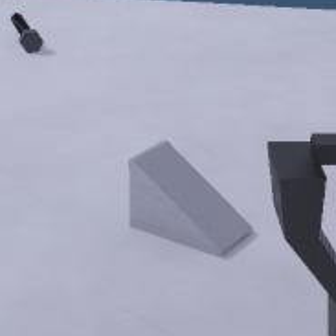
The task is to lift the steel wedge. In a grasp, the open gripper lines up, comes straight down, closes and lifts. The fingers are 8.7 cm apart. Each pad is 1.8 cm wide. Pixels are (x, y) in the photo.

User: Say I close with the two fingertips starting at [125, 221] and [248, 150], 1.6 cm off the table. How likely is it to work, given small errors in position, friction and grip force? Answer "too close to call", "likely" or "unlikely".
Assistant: likely
